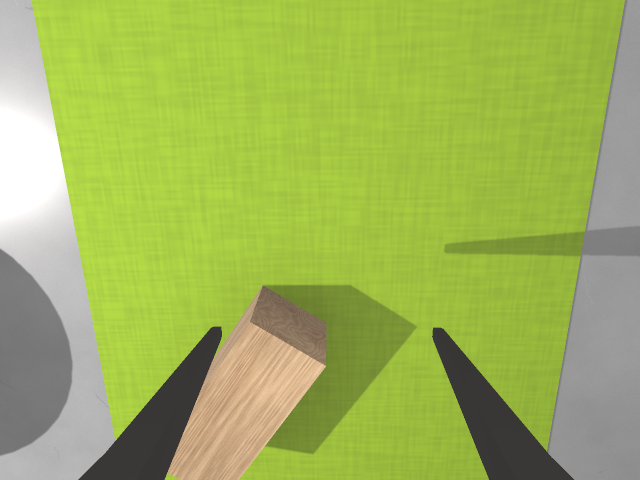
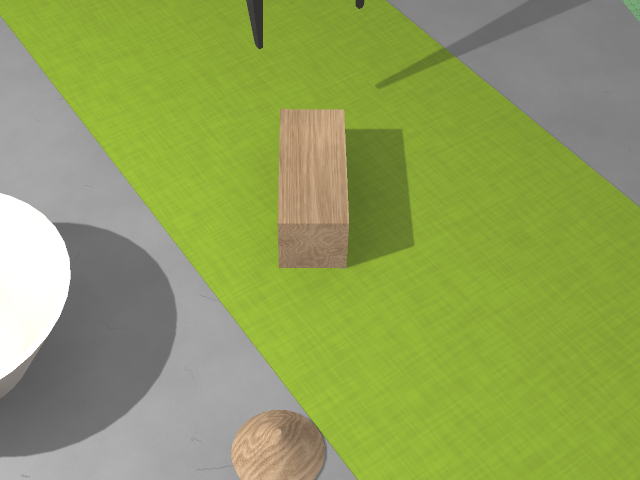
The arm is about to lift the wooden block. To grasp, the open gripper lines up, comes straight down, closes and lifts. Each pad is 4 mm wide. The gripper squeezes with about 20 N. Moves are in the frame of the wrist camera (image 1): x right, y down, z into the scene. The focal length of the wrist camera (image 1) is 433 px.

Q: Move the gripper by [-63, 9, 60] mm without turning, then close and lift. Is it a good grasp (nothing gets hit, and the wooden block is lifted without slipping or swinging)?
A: No
